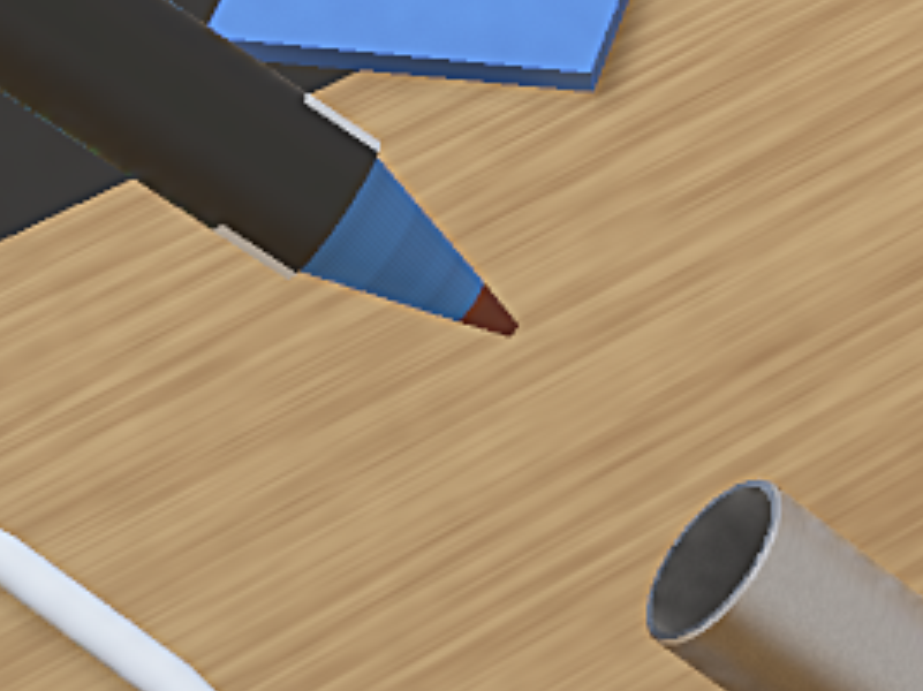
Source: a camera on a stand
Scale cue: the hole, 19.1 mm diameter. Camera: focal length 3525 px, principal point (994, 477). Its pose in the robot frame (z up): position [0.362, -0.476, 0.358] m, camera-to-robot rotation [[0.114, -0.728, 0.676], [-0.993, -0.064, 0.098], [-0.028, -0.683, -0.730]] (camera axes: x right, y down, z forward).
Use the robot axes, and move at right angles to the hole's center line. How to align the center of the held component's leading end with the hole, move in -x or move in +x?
-x

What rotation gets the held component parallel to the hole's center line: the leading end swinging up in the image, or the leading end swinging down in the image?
down

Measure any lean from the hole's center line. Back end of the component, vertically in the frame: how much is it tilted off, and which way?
3.1°, down

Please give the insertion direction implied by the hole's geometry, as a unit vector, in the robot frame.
[0.00, -0.67, -0.74]

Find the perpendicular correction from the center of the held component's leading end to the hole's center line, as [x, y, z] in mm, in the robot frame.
[-8.9, 1.0, -0.9]

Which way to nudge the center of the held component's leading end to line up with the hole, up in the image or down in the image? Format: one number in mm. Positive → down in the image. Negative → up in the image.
7.2

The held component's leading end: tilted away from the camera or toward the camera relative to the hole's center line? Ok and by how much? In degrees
toward, 9.0 degrees

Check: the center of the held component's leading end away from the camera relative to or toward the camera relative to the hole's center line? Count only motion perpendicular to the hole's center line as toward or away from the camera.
away

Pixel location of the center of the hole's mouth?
(710, 559)

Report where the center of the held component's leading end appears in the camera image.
(513, 330)

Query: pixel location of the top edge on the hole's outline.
(762, 489)

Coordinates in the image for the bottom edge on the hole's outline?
(658, 629)

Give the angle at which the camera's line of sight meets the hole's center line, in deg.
64.6 degrees

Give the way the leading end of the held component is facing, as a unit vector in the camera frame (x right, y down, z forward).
[0.78, 0.53, 0.33]

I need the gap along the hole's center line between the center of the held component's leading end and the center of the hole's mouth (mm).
32.1 mm

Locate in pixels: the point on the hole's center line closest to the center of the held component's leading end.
(487, 395)

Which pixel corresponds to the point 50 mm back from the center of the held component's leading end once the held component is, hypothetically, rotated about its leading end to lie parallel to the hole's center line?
(136, 47)

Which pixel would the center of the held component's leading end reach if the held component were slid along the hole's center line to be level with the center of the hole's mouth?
(732, 494)
